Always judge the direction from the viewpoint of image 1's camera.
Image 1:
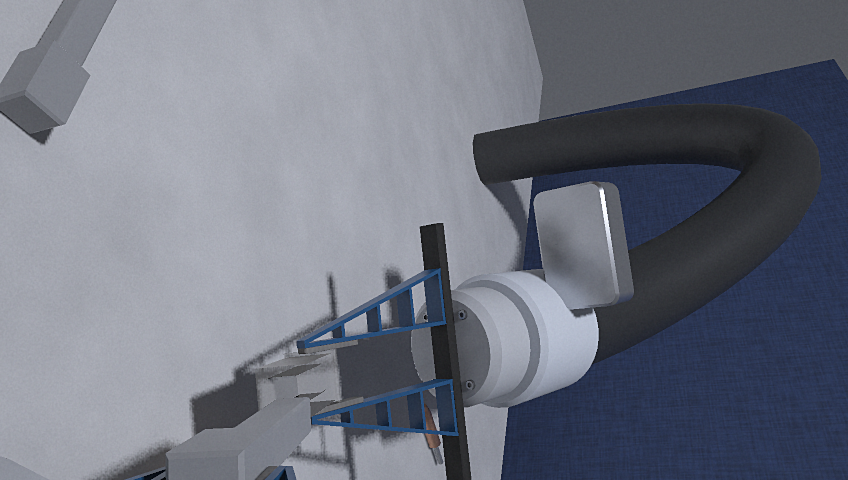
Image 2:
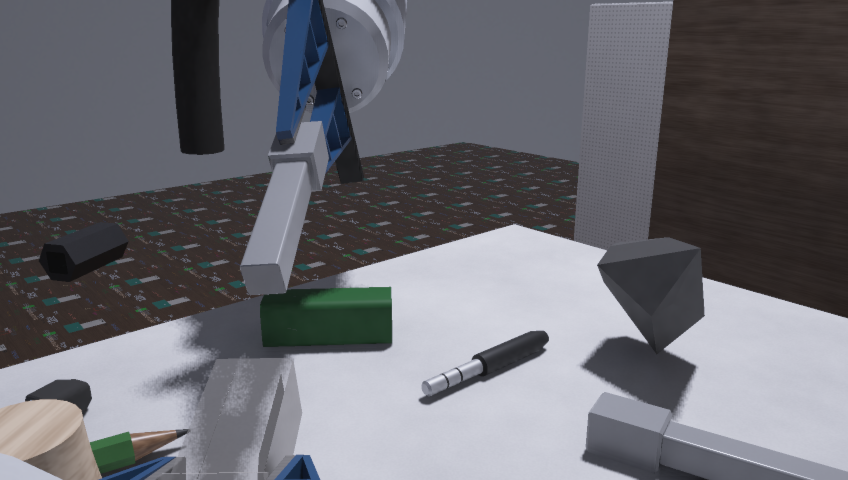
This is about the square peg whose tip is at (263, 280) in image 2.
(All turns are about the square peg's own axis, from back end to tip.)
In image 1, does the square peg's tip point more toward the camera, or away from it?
Away
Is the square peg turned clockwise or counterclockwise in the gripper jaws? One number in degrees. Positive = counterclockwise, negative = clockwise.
4
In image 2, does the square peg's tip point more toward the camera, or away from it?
Toward
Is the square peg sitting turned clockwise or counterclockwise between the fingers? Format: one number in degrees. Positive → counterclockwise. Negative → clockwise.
4
